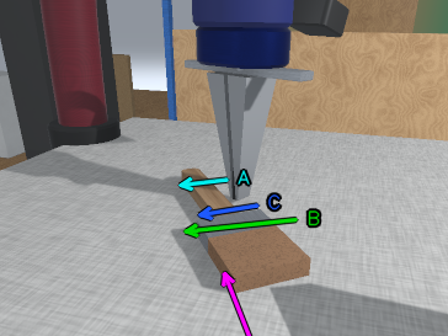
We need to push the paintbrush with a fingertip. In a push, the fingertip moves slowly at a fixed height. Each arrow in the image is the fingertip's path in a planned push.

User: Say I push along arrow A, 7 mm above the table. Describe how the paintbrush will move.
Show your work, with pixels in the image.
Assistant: The push goes from [226, 179] to [181, 185].
In the image, it goes mostly left.
The center of mass is at [229, 222].
The push's line passes above the center of mass.
Pushing left, above the center of mass, turns it counterclockwise.
Answer: It slides, and turns counterclockwise by about 15° (seen from above).
